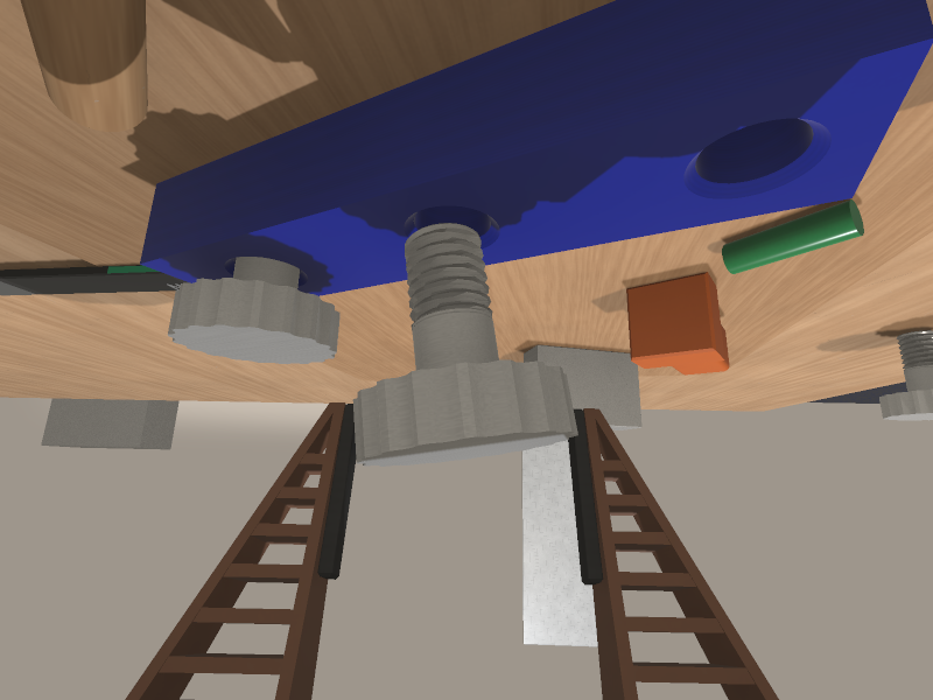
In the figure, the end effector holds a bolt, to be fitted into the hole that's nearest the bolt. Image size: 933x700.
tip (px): (442, 243)
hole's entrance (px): (452, 231)
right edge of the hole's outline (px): (490, 233)
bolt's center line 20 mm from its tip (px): (454, 336)
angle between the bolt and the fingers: 16.0°
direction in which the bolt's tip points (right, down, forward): [-0.13, -0.95, 0.29]
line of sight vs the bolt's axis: 59.8°
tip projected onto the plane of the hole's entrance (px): (443, 223)
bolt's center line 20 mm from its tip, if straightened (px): (438, 338)
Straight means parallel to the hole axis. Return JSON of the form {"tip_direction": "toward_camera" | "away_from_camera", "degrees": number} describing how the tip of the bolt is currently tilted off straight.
{"tip_direction": "away_from_camera", "degrees": 3.6}
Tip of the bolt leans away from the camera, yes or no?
Yes
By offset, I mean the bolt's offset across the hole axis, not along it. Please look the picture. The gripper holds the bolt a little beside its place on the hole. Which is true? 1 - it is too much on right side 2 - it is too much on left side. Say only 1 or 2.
2
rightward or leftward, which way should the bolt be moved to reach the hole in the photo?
rightward
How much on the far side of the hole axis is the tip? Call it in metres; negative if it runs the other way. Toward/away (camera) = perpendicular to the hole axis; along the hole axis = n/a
-0.003
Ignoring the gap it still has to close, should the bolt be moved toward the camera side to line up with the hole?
No
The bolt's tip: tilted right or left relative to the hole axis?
left
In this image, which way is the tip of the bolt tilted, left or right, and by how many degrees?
Left, 8.3 degrees
